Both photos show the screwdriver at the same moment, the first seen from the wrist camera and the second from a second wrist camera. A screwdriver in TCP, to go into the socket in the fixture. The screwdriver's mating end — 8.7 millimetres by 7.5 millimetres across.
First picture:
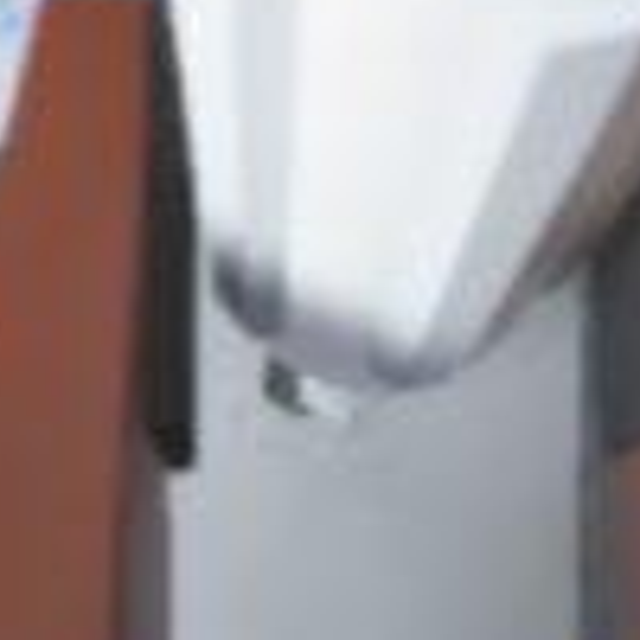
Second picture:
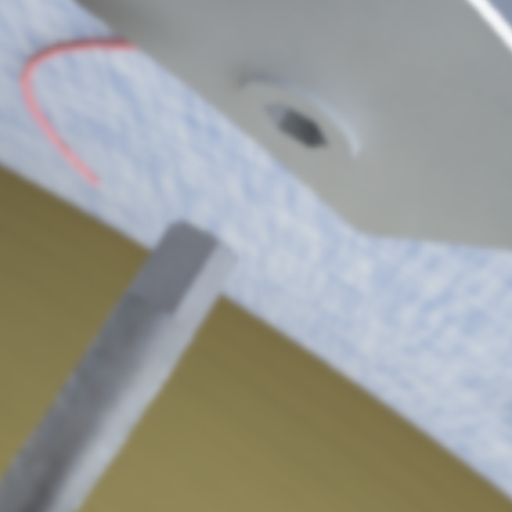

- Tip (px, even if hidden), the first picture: [342, 378]
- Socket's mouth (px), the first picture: [301, 378]
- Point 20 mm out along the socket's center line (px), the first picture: [306, 337]
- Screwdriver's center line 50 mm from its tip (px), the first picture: [379, 227]
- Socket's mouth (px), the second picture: [295, 125]
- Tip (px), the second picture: [207, 237]
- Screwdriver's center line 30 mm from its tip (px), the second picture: [56, 468]
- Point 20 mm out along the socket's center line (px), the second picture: [211, 263]
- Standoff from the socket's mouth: 18.7 mm
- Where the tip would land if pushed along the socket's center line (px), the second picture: [289, 103]
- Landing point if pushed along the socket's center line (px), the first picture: [333, 412]

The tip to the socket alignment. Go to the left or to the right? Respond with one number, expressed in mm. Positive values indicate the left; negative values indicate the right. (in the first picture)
3.3

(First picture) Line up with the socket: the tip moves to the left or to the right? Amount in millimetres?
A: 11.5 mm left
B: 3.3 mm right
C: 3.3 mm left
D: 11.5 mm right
C

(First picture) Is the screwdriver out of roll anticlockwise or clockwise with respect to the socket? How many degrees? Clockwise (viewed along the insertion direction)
Anticlockwise, 4 degrees

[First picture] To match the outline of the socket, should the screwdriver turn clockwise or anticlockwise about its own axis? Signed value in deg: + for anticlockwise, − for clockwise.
-4

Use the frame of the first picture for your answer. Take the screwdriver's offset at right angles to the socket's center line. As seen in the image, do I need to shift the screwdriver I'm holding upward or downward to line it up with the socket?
upward

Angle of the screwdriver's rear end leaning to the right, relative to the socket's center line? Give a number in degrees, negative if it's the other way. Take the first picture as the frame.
0

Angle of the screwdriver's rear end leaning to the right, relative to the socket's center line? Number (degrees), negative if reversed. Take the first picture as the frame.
0
